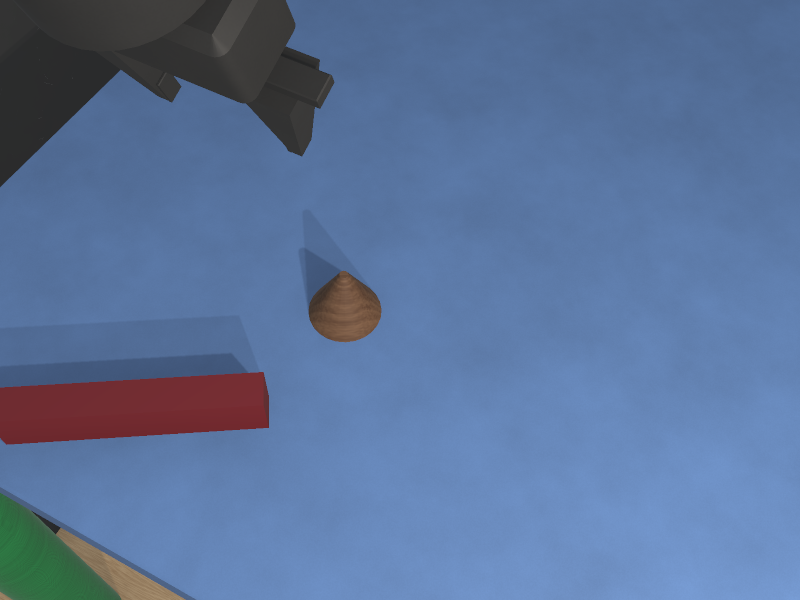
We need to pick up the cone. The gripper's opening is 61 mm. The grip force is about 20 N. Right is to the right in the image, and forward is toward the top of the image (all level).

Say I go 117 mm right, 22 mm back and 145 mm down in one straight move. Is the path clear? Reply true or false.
true
